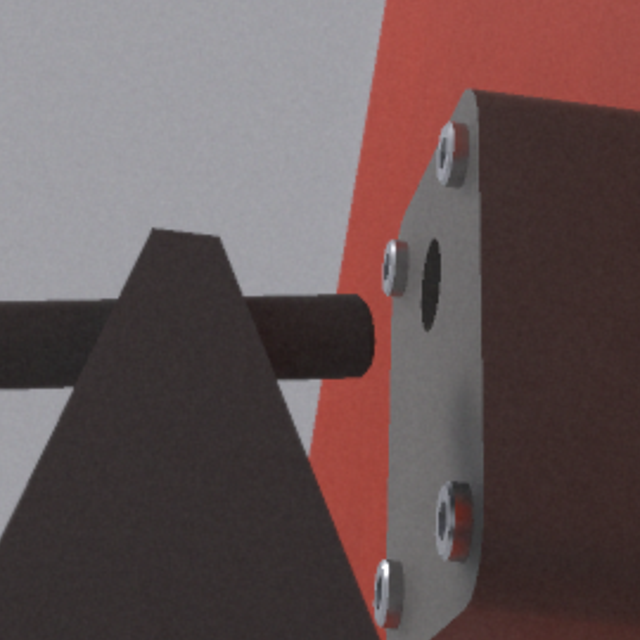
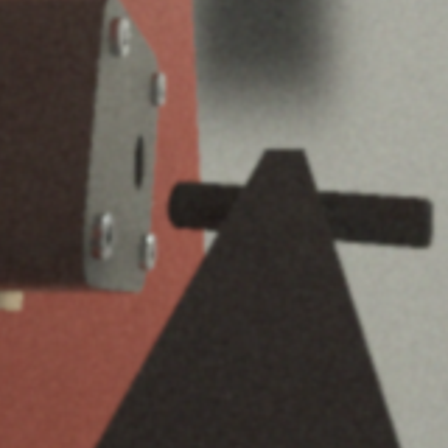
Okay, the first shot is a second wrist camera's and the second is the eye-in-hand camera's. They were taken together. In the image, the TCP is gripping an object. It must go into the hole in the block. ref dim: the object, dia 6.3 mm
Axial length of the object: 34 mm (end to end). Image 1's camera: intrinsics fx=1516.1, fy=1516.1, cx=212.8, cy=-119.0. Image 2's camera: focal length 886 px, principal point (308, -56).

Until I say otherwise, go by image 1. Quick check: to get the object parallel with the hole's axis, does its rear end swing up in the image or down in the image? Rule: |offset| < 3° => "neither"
Up
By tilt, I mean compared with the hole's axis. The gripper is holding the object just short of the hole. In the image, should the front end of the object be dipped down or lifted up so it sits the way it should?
down
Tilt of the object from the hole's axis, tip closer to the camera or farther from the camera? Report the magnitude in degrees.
Farther, 9°
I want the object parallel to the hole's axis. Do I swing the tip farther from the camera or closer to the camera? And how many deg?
Closer, 9°
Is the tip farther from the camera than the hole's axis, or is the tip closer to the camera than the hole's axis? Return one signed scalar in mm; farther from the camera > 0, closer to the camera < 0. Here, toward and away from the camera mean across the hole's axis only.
-9
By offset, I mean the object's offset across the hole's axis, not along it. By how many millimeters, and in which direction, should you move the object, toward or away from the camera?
9 mm away from the camera
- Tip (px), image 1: (365, 335)
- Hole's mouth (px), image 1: (430, 285)
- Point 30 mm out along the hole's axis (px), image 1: (76, 240)
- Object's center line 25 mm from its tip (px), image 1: (42, 344)
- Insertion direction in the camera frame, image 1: [0.99, 0.13, 0.02]
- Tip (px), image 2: (174, 204)
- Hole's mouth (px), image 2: (139, 162)
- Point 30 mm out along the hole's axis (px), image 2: (348, 161)
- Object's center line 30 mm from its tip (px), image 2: (399, 221)
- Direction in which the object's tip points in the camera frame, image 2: [-0.98, -0.01, 0.22]
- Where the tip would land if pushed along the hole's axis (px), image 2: (125, 204)
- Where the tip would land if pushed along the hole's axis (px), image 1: (448, 345)
